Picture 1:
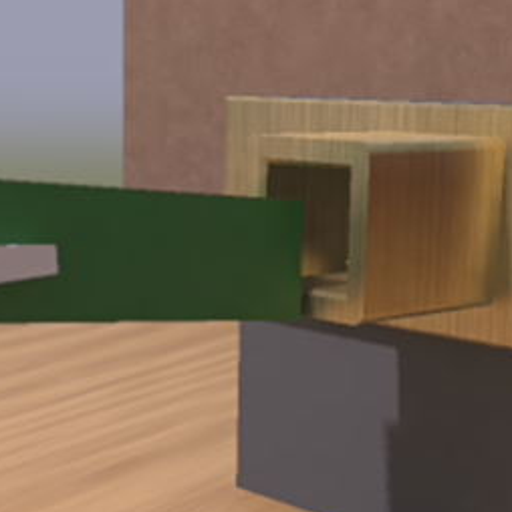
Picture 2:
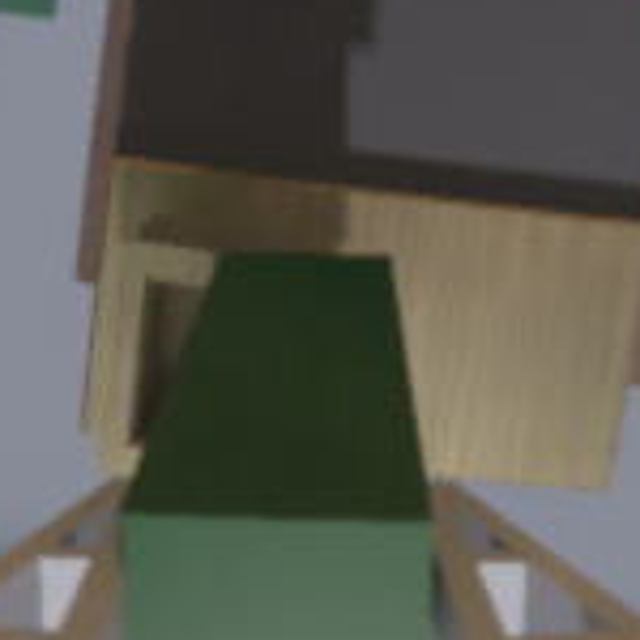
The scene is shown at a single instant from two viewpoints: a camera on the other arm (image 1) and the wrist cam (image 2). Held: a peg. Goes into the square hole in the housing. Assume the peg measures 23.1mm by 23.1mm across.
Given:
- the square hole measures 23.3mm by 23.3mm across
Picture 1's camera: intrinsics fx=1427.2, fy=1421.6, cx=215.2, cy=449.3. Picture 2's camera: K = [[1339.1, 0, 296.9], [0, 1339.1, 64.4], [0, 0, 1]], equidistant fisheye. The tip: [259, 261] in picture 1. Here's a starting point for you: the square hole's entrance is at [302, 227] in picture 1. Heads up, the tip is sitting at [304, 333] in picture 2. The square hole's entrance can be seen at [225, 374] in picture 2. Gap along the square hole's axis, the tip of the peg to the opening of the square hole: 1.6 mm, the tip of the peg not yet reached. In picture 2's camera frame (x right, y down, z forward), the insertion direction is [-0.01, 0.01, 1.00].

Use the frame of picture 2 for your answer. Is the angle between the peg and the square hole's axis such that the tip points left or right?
right

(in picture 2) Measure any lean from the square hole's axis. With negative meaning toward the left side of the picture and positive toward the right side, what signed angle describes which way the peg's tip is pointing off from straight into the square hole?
+2°
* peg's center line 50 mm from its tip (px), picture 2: [291, 471]
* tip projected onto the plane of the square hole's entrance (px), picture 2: [304, 331]
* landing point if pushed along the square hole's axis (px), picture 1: [265, 260]
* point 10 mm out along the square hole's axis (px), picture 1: [263, 230]
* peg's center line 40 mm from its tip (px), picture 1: [98, 256]
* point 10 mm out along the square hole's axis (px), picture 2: [221, 390]
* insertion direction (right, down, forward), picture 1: [0.76, -0.16, 0.63]
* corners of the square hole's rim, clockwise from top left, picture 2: [151, 281], [319, 303], [297, 463], [133, 441]

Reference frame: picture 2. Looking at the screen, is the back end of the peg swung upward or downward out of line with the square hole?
downward

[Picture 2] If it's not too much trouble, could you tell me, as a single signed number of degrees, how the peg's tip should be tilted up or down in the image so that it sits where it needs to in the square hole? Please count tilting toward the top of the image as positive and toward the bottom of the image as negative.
-5°

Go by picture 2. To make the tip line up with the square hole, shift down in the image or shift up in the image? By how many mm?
down, 6 mm
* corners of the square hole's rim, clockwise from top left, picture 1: [263, 162], [347, 169], [343, 295], [260, 280]

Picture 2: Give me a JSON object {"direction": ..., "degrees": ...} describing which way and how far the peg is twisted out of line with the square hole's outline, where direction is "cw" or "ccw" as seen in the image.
{"direction": "ccw", "degrees": 7}

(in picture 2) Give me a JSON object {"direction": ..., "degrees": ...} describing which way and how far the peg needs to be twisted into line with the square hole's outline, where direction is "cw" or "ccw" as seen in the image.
{"direction": "cw", "degrees": 7}
